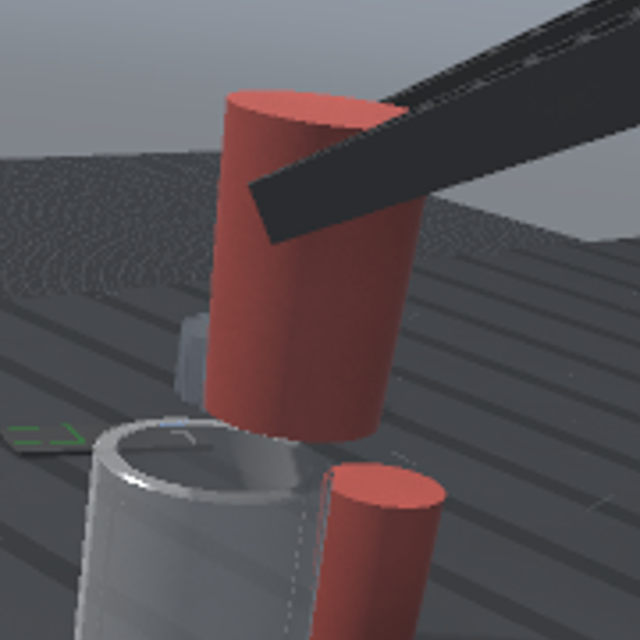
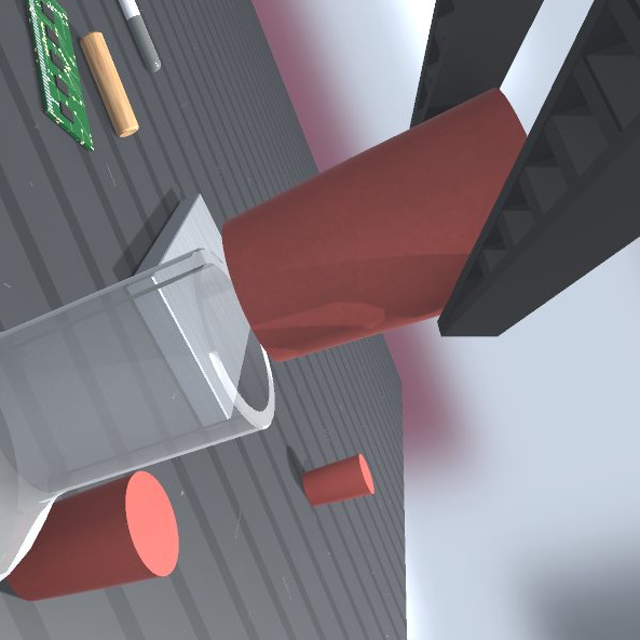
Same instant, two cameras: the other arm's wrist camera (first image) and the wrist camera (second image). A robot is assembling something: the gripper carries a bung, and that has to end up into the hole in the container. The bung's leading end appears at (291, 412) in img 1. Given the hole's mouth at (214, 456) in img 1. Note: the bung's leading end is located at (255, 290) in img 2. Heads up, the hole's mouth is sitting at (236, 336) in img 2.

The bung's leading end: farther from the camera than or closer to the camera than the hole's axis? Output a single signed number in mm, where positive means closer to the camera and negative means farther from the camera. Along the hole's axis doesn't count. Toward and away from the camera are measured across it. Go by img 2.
+7
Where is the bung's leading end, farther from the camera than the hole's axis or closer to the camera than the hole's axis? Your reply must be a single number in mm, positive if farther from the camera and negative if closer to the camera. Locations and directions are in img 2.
-7
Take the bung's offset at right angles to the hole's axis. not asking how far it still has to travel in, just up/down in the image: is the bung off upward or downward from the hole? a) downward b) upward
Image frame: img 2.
b
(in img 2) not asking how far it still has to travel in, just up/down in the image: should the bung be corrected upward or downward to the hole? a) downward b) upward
a
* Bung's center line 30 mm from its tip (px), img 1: (324, 173)
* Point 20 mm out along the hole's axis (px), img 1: (233, 302)
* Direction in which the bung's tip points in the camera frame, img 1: [-0.12, 0.94, 0.31]
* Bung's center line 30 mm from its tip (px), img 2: (466, 207)
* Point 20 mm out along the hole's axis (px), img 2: (359, 290)
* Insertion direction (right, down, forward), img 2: [-0.87, 0.33, 0.36]
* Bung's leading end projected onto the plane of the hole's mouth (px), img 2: (212, 307)
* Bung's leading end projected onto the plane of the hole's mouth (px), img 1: (284, 465)
